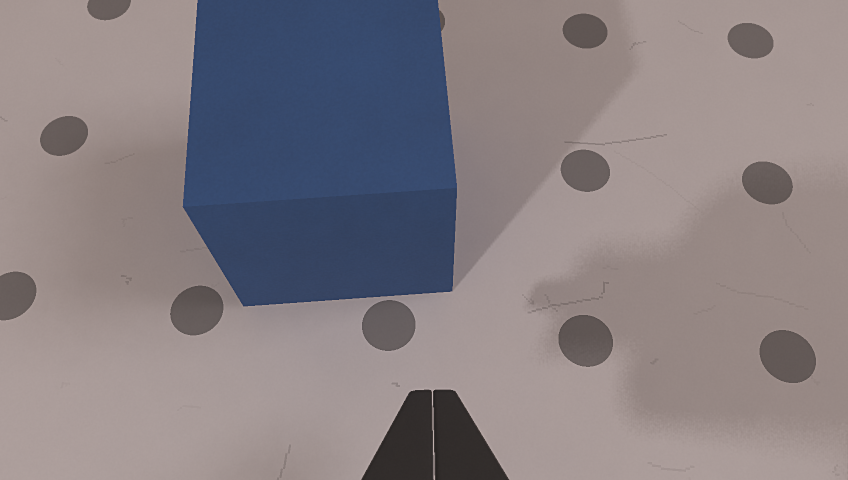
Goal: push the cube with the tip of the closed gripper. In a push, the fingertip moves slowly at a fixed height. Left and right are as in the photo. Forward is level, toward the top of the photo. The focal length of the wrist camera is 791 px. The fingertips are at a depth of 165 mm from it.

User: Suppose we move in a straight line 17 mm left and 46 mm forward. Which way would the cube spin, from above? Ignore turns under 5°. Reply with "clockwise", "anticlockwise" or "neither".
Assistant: neither
